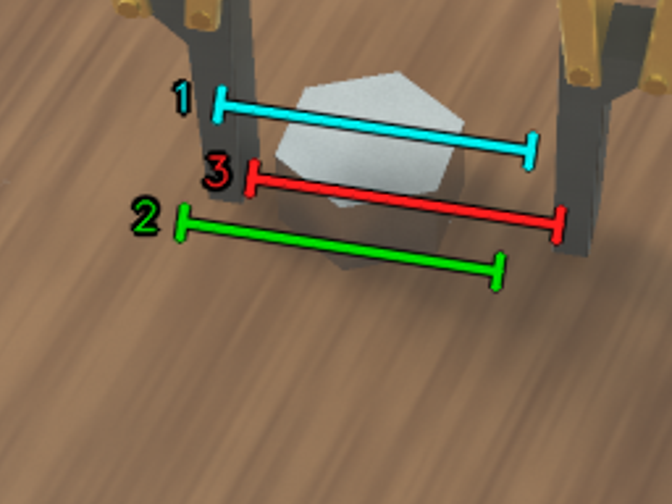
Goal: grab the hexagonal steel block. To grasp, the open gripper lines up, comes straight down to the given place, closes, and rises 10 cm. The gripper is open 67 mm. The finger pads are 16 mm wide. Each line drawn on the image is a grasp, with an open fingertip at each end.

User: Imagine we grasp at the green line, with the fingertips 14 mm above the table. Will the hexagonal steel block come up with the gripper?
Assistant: No
